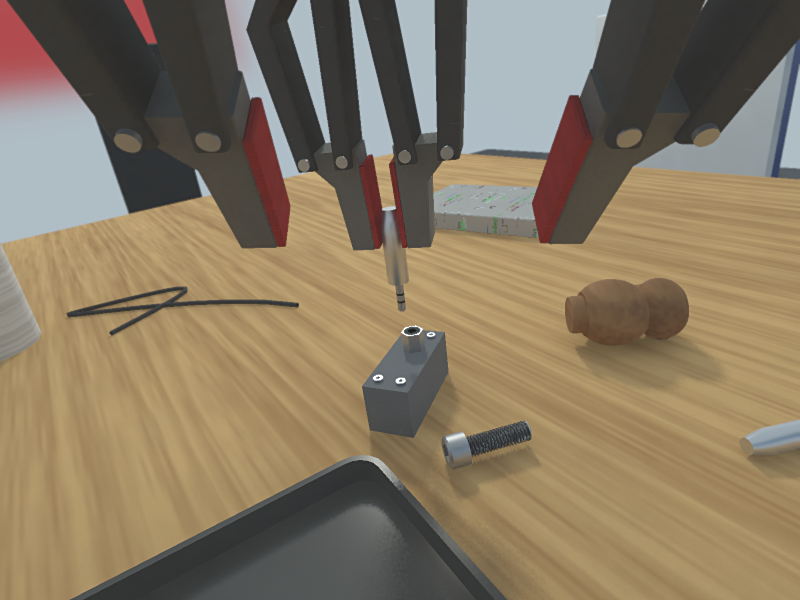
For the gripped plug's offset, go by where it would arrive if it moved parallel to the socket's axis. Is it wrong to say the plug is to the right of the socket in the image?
Yes

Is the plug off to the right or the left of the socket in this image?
The left
